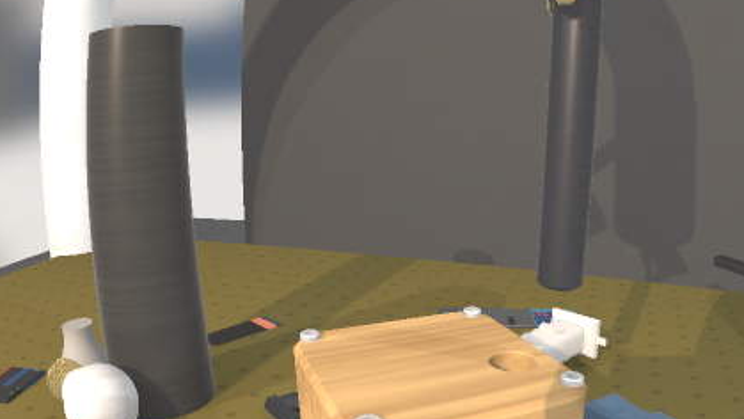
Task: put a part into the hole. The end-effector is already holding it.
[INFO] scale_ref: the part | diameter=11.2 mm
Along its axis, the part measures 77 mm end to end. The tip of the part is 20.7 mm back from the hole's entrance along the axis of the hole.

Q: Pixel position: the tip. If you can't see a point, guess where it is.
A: (559, 284)
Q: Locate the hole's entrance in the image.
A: (513, 361)
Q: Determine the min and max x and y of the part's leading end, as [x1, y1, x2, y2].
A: [539, 279, 579, 290]
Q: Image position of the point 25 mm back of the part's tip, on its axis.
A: (567, 180)
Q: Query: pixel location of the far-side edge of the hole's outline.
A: (515, 351)
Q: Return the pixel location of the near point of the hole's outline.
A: (512, 371)
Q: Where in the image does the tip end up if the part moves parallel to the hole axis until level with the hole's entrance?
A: (552, 364)
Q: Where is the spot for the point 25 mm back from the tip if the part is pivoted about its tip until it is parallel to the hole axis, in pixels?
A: (567, 180)
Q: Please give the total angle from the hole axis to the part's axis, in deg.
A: 0
